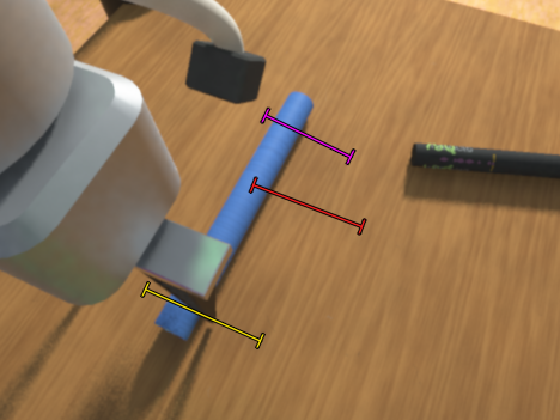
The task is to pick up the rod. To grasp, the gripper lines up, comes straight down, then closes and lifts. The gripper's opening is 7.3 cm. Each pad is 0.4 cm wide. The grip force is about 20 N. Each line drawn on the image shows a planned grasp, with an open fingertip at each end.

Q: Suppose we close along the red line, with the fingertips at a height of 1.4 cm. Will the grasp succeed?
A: No.
